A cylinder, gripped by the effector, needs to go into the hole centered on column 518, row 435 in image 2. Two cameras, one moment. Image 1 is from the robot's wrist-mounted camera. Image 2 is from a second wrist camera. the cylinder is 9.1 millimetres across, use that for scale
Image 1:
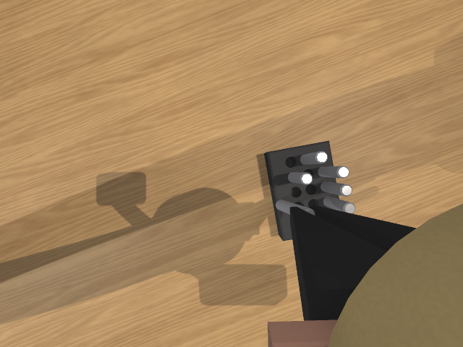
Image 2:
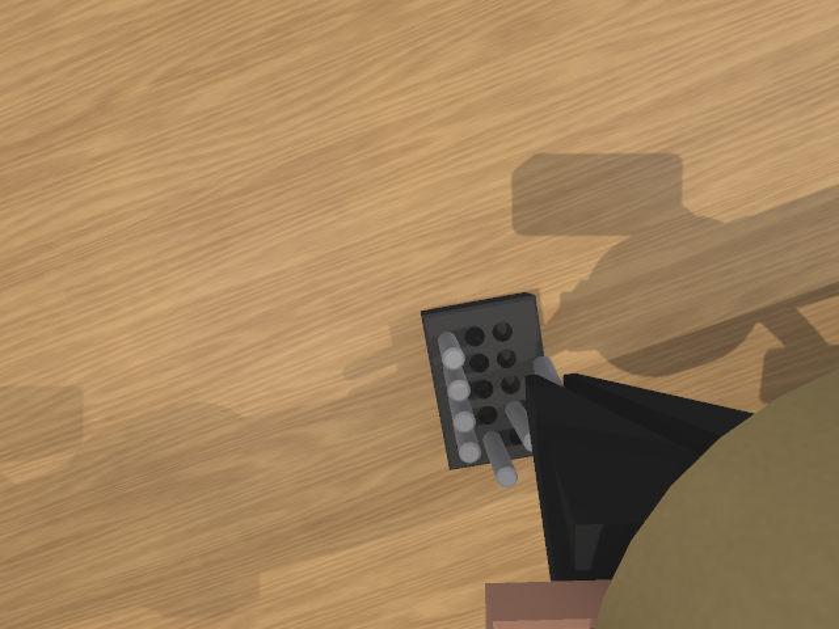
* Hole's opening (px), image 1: [290, 162]
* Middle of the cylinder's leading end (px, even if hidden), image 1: [280, 204]
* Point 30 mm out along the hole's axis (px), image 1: [301, 160]
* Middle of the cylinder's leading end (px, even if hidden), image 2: [542, 364]
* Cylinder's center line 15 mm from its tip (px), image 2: [545, 373]
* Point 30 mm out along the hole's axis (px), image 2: [536, 466]
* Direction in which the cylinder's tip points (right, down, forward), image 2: [0.21, -0.13, 0.97]
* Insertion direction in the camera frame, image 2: [0.00, -0.13, 0.99]
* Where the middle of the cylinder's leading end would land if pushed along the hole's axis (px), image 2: [541, 363]
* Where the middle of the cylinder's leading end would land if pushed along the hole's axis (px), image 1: [279, 204]
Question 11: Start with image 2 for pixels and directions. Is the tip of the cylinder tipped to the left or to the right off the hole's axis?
Right
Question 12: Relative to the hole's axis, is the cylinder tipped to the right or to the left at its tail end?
Left
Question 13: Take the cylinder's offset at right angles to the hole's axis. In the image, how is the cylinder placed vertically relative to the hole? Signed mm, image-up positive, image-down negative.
+37.2 mm
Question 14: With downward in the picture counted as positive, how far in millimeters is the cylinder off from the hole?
-37.2 mm
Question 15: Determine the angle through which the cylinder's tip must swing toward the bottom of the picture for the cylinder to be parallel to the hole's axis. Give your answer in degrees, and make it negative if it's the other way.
0
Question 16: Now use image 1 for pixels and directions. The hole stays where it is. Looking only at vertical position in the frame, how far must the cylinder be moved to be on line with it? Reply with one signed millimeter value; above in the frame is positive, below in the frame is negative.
+37.2 mm
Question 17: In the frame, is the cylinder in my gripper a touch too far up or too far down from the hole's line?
down
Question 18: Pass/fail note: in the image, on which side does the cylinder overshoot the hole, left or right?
Left
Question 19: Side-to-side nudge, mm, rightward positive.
9.8 mm
